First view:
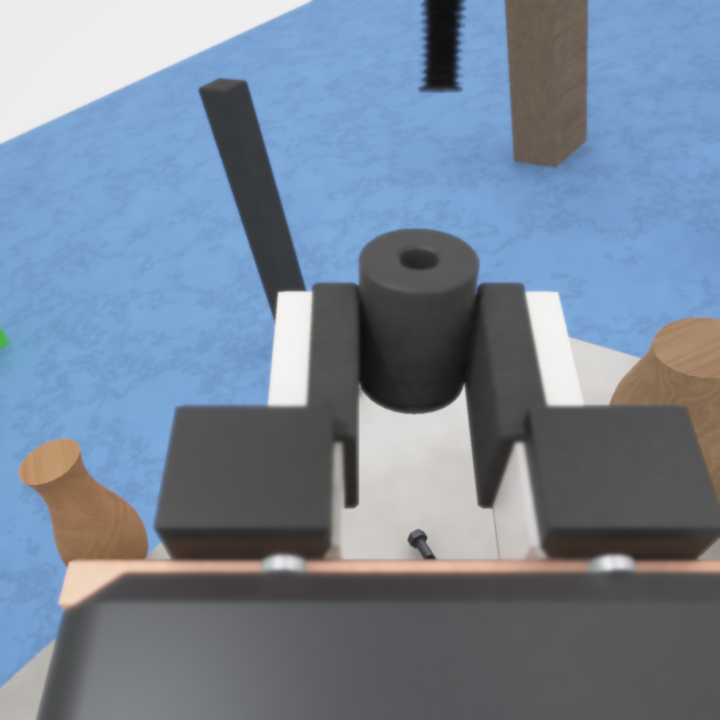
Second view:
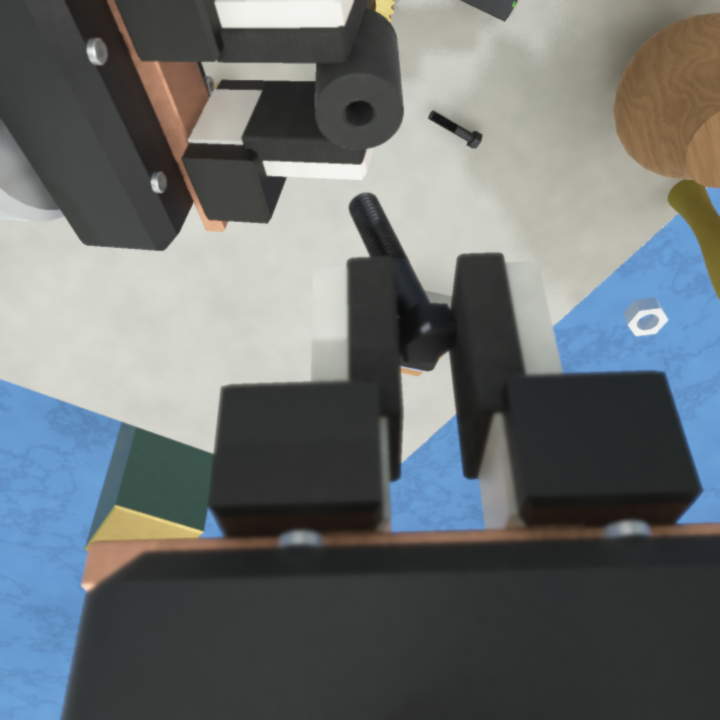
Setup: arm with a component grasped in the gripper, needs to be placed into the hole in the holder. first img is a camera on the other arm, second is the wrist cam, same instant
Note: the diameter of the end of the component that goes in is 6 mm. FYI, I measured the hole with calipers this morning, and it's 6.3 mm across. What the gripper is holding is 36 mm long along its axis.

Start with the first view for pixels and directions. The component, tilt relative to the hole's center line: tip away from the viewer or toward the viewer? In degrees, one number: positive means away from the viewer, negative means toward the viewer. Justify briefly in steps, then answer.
If it were straight, the component would be seen about 71° from end-on
It's seen about 88° from end-on
Its rear end leans 88 - 71 = 17° away from the viewer, so its tip points toward the viewer
=> -17
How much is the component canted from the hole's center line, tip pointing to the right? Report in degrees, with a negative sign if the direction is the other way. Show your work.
Tip at (440, 91)
10 mm back along its center line: (443, 5)
If it were straight, that would be at (446, 7)
The difference has a component of 3.2 px to the left
At about 8.21 px/mm, that's 3.2 / 8.21 = 0.4 mm
Its rear end leans asin(0.4 / 10) = 2° that way, so its tip points to the right
=> 2
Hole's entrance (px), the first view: (419, 256)
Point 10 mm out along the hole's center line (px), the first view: (423, 197)
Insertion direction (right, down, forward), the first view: [0.00, 0.77, 0.64]
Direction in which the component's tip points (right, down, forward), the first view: [0.01, 0.92, 0.39]
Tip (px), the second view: (362, 204)
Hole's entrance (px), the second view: (359, 114)
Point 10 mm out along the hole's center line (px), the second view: (360, 146)
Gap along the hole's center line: 25.0 mm
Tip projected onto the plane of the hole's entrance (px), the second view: (359, 120)
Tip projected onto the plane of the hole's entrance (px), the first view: (427, 257)
